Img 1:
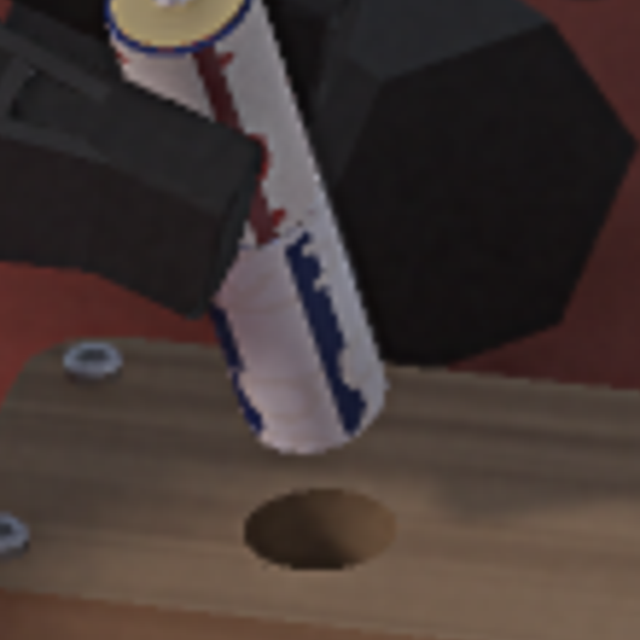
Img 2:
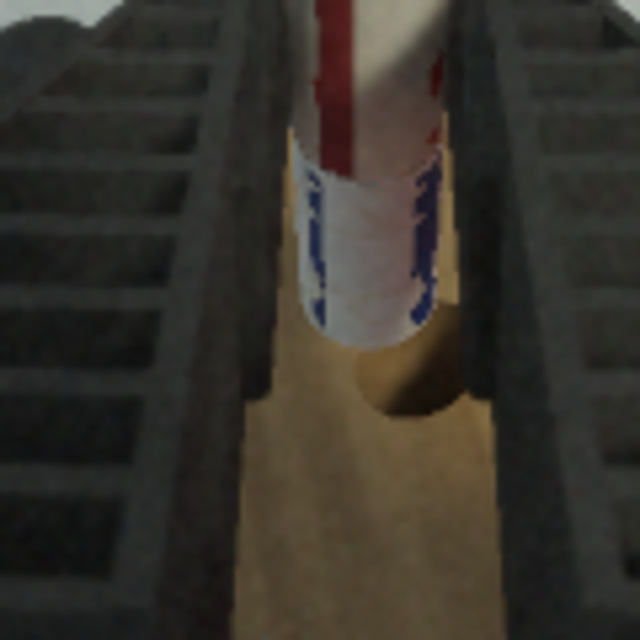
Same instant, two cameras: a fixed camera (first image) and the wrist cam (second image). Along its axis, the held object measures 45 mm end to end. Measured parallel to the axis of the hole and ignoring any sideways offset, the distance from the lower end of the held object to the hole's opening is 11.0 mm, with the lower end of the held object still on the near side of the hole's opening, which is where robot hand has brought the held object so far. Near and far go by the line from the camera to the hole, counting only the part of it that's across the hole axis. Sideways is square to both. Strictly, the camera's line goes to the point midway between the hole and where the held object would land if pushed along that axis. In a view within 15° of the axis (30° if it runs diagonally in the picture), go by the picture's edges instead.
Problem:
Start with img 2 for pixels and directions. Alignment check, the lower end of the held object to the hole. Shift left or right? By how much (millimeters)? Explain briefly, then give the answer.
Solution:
Tip at (368, 293), hole at (418, 358)
Gap along the axis ≈ 11.0 mm
Pushed straight in, it lands at (417, 358)
Its miss has a component of 1.1 px left
Scale that way ≈ 12.21 px/mm
Offset = 1.1 / 12.21 = 0.1 mm
Answer: right, 0.1 mm

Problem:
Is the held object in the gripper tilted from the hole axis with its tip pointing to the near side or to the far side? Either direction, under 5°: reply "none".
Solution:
far side

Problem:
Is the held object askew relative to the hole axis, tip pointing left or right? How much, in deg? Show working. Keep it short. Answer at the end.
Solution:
Tip at (368, 293)
30 mm back along its center line: (368, 56)
If it were straight, that would be at (204, 69)
The difference has a component of 138.7 px right
At about 15.1 px/mm, that's 138.7 / 15.1 = 9.2 mm
Its tail end leans asin(9.2 / 30) = 18° that way, so its tip points left
Answer: left, 18°
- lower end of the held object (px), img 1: (315, 399)
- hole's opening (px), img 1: (320, 529)
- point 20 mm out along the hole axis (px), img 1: (310, 292)
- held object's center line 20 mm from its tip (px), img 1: (255, 220)
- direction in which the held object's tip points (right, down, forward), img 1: [0.24, 0.63, 0.74]
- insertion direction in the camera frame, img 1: [0.05, 0.86, 0.51]
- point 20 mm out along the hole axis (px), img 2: (325, 233)
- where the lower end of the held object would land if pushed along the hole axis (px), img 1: (320, 529)

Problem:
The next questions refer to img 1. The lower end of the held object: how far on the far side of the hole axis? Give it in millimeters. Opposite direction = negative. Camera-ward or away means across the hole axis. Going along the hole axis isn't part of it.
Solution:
0.1

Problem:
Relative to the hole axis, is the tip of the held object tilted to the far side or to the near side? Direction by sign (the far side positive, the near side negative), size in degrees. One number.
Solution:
19

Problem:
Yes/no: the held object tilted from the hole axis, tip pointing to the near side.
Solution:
no
